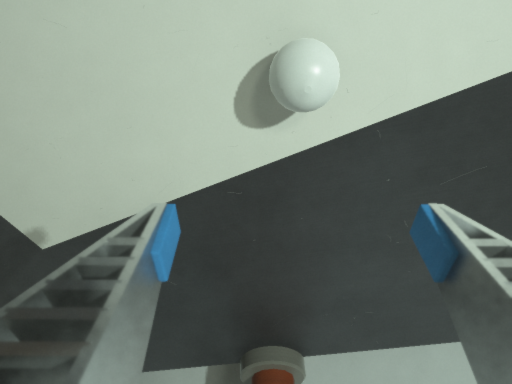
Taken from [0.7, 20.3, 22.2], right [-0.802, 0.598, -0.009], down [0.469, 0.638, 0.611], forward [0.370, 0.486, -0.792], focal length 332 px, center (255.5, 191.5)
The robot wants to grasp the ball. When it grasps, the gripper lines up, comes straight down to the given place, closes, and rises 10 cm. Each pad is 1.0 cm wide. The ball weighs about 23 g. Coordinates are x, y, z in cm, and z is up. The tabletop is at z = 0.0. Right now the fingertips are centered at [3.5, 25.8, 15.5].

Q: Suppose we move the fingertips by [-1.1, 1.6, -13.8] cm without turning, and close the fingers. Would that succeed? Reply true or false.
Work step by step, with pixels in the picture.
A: Open fingertips: [252, 74] and [356, 74]
Their height above the table: 1.6 cm
Way in: clear.
The fingers overlap it by 2.6 cm from their tips.
Width at the pads: 4.1 cm
Once gripped, the pads press on it head-on.
Weight: about 23 g
Center of mass: [303, 76], 0.1 cm horizontally from the middle of where it's gripped
The pads can hold that.
Answer: true

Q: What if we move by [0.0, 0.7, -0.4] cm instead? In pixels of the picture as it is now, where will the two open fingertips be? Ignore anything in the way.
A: [196, 222] and [417, 223]

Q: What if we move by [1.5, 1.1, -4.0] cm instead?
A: [189, 182] and [348, 182]
